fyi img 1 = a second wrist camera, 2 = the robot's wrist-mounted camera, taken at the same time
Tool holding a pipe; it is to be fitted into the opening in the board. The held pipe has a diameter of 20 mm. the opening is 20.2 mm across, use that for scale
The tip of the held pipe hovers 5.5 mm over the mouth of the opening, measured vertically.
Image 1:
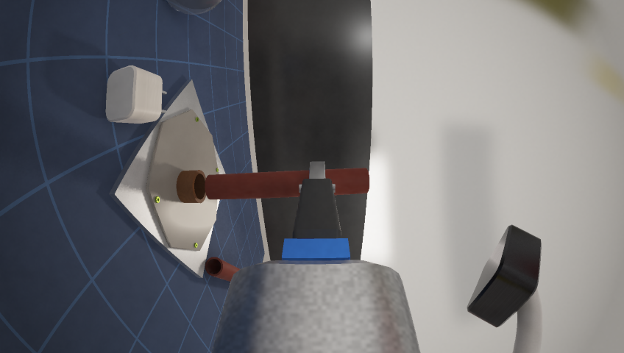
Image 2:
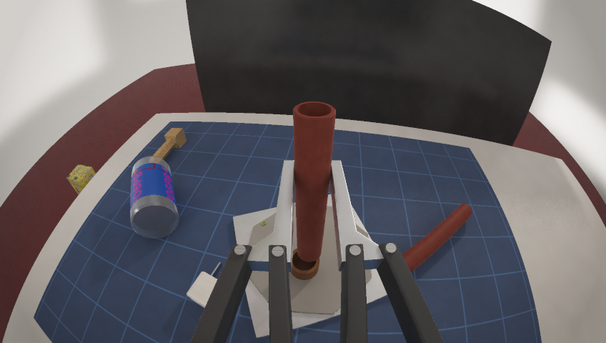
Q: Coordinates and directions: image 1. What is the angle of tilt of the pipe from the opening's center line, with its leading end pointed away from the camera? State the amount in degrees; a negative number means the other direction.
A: -2
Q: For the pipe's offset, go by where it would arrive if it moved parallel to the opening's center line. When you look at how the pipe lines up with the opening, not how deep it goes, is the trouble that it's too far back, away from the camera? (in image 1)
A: Yes
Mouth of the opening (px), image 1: [200, 186]
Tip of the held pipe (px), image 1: [209, 187]
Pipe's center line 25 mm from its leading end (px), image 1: [239, 186]
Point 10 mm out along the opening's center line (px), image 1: [211, 186]
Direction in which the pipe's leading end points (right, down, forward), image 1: [-1.00, 0.04, -0.03]
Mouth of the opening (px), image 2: [304, 259]
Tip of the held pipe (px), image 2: [309, 251]
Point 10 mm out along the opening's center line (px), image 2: [304, 254]
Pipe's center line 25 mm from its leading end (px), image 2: [310, 234]
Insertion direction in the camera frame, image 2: [0.00, 0.74, 0.67]
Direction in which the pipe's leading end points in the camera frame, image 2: [0.00, 0.77, 0.64]
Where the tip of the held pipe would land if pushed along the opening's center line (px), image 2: [309, 254]
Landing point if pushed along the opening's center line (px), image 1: [203, 187]
